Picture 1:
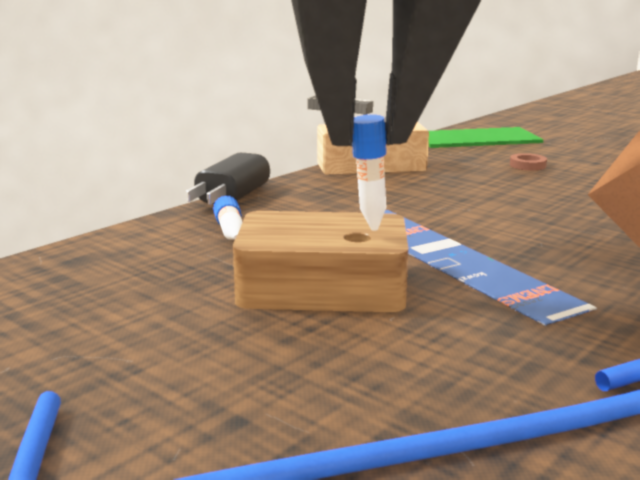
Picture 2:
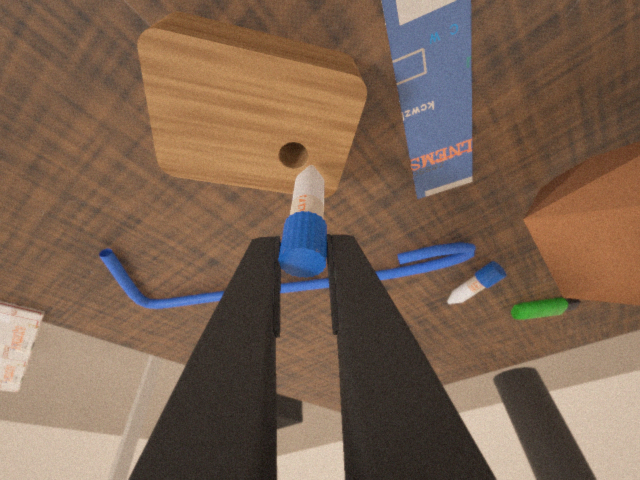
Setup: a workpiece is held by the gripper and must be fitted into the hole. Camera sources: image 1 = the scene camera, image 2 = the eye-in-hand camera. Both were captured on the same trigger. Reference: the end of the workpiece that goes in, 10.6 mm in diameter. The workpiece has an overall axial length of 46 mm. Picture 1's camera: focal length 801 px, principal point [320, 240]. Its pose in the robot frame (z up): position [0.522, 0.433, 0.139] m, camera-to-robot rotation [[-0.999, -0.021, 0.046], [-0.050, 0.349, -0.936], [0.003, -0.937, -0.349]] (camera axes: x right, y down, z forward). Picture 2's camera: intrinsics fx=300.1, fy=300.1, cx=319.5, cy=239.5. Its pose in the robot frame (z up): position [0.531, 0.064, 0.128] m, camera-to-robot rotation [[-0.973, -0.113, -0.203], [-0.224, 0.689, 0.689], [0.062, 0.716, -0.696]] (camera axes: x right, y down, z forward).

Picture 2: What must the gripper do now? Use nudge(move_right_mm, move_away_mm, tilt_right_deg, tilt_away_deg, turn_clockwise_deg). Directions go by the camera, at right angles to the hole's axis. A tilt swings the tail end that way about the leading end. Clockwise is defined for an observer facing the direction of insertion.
nudge(-6.5, -2.8, 6, -1, 0)
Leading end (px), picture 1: [374, 229]
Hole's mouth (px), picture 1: [357, 237]
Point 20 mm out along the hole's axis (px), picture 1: [358, 190]
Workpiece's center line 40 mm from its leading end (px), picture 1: [368, 134]
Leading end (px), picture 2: [311, 168]
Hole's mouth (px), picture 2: [293, 156]
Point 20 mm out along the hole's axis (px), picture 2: [293, 187]
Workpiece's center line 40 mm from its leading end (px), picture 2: [303, 247]
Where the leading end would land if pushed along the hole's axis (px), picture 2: [310, 162]
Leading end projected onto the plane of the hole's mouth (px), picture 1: [374, 238]
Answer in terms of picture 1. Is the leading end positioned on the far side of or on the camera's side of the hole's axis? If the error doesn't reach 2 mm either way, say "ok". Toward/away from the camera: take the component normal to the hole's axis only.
ok
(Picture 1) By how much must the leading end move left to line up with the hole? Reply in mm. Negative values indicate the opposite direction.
7.0
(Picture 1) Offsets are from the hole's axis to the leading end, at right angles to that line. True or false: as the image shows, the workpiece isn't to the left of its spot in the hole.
True
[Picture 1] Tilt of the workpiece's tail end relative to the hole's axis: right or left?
Left
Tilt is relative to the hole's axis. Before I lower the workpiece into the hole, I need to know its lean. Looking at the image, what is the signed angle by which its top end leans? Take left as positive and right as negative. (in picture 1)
5°
